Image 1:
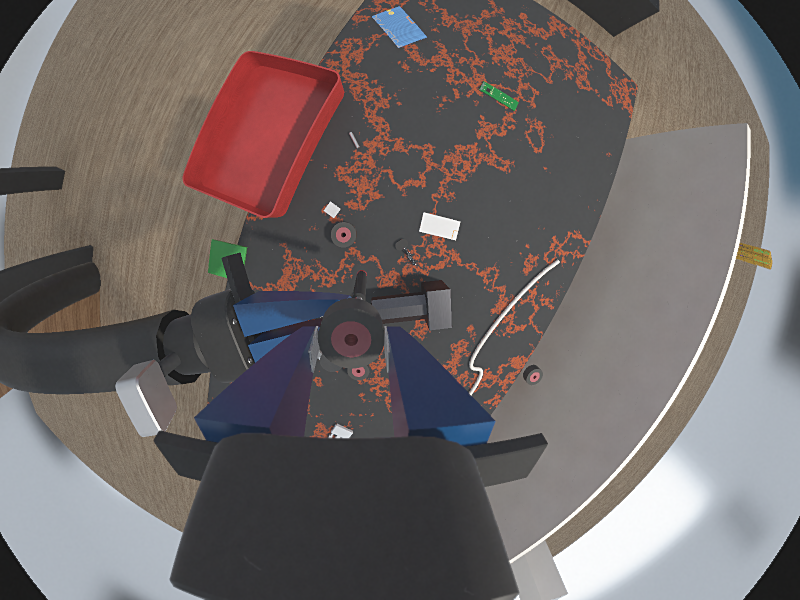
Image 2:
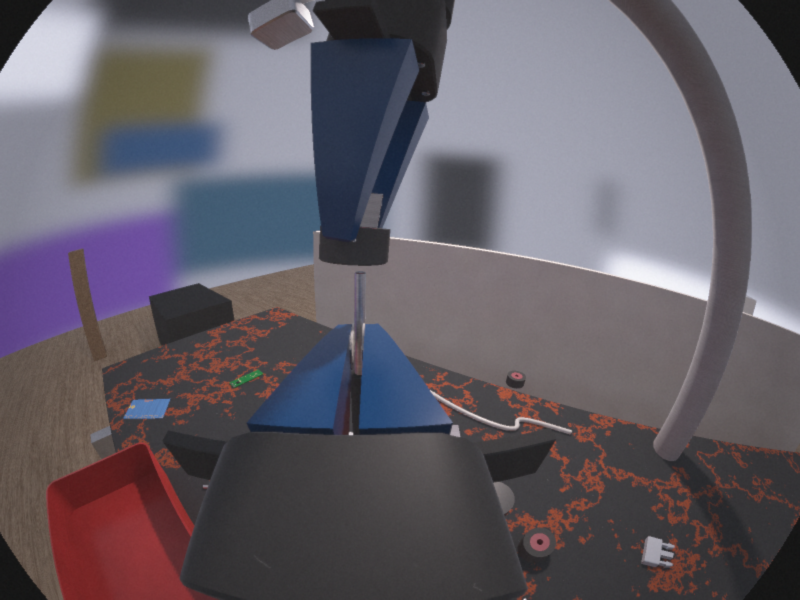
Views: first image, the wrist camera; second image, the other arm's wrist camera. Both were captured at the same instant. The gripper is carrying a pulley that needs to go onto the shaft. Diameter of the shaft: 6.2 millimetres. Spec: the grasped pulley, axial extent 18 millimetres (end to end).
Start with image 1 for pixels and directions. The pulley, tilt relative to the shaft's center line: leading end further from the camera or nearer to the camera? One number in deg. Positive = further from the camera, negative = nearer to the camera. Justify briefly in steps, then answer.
If it were straight, the pulley would be seen about 22° from end-on
It's seen about 24° from end-on
Its tail end leans 24 - 22 = 2° further from the camera, so its leading end points nearer to the camera
Answer: -2
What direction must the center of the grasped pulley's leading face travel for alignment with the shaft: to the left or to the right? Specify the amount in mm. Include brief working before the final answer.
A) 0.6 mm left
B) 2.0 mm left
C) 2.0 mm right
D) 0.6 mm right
Leading end at [352, 326], shaft at [355, 328]
Gap along the axis ≈ 6.2 mm
Pushed straight on, it lands at [352, 322]
Its miss has a component of 3.3 px to the left
Scale that way ≈ 1.61 px/mm
Offset = 3.3 / 1.61 = 2.0 mm
Answer: C
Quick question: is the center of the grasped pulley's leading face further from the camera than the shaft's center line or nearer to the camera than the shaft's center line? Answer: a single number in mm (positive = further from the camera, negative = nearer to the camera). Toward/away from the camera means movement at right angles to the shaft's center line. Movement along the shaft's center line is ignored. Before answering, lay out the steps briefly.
Image 1: leading end at [352, 326], shaft at [355, 328]
Image 2: leading end at [353, 260], shaft at [360, 271]
Let g be the gap along the axis, d the offset away from image 1's camera, and s the offset to the right in image 1
s ≈ -2.1 mm
In image 1 it looks -0.7 mm out along the axis: 0.38 g + 0.92 d + 0.01 s = -0.7
In image 2 it looks 6.0 mm out along the axis: 0.98 g - 0.08 d + 0.17 s = 6.0
Solving: g = 6.2 mm, d = -3.3 mm
Answer: -3.3
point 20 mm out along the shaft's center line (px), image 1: [353, 341]
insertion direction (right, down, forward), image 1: [-0.09, -0.30, 0.95]
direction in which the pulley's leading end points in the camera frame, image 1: [-0.11, -0.33, 0.94]
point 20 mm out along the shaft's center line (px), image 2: [361, 234]
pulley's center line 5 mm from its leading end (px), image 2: [353, 251]
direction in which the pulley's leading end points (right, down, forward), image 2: [-0.08, 0.96, 0.27]
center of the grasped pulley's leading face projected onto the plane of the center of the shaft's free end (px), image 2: [353, 271]
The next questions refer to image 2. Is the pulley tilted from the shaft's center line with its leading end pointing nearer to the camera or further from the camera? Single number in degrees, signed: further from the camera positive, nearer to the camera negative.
-1
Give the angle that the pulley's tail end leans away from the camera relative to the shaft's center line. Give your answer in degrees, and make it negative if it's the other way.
1
